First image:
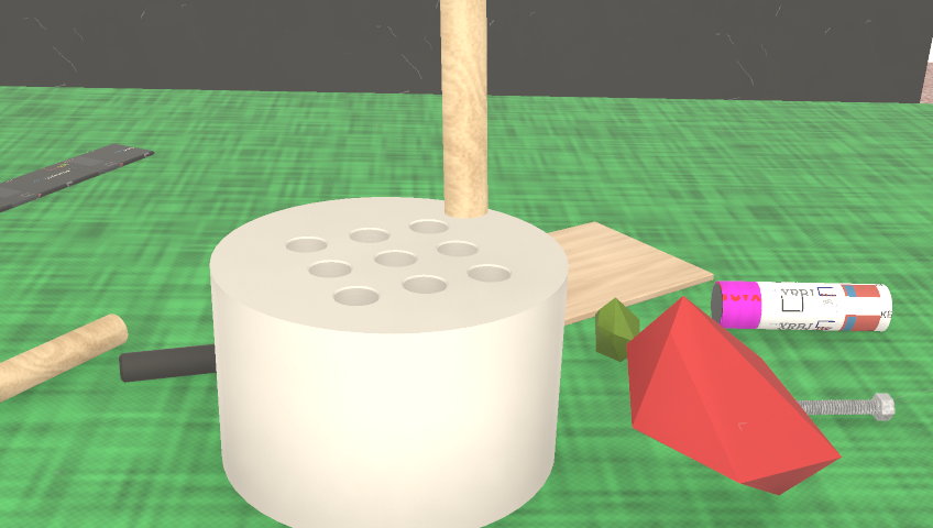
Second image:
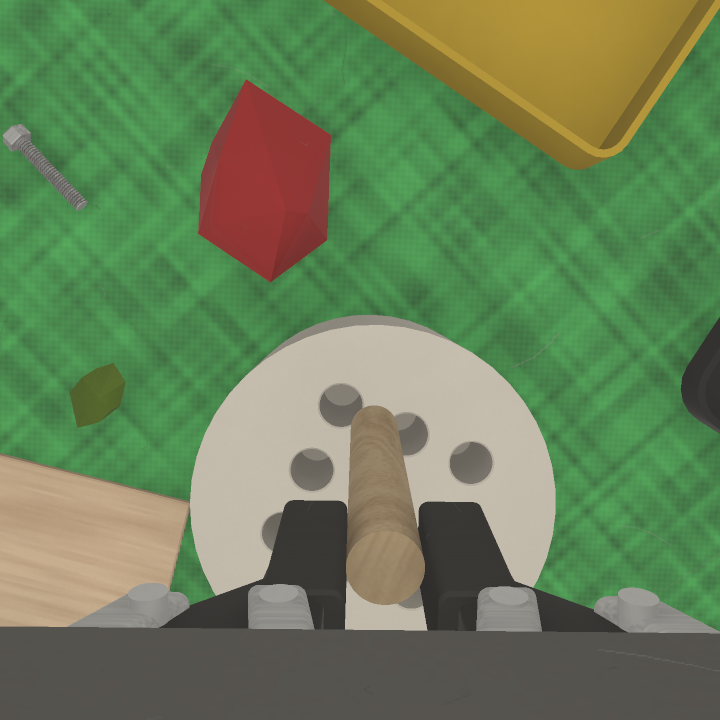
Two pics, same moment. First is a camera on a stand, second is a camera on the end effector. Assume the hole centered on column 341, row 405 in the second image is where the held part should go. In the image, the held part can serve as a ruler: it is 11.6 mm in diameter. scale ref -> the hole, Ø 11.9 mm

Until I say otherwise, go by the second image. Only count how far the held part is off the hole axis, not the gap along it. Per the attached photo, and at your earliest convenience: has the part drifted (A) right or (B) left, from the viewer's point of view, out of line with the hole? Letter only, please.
A
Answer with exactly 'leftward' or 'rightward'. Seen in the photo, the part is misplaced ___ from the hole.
rightward
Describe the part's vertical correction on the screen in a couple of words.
Move it up
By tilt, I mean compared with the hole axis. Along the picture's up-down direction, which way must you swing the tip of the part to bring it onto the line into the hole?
Downward
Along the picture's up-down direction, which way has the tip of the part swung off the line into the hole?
Upward
